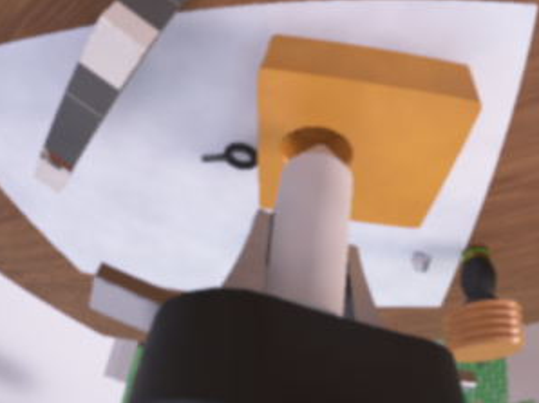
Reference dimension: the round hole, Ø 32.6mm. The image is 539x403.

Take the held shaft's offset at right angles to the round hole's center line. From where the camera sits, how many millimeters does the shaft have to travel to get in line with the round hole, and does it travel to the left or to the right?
2 mm, to the left
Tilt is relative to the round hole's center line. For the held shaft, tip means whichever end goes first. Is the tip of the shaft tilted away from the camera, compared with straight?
Yes
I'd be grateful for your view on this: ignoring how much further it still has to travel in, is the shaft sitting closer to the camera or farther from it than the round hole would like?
closer
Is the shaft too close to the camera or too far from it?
Too close
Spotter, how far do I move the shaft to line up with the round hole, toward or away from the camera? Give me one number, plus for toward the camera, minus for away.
-6 mm
